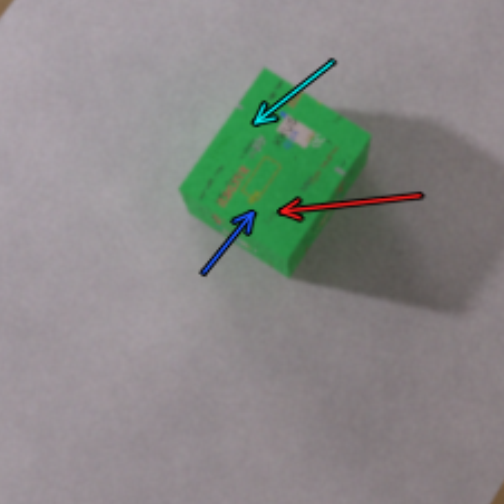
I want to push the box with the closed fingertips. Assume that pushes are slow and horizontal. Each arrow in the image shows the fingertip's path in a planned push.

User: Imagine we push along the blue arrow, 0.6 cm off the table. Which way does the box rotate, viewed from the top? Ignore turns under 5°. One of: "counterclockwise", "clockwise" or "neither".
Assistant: neither
